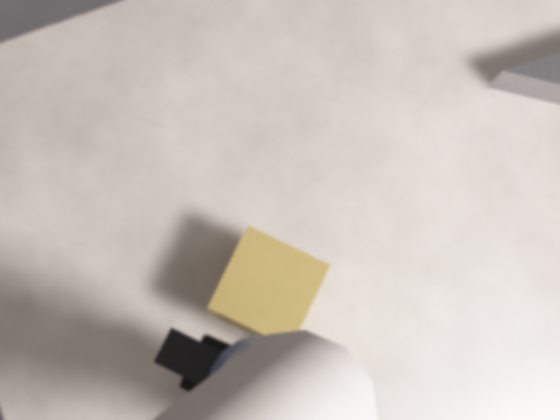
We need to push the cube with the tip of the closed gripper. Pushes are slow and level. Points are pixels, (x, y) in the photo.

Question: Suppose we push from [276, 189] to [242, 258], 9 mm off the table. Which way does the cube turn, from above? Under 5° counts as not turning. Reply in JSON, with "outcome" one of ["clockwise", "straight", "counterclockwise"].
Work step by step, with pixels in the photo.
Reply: In the photo, it goes mostly down.
The center of mass is at [266, 290].
The push's line passes left of the center of mass.
Pushing down, left of the center of mass, turns it counterclockwise.
Answer: {"outcome": "counterclockwise"}
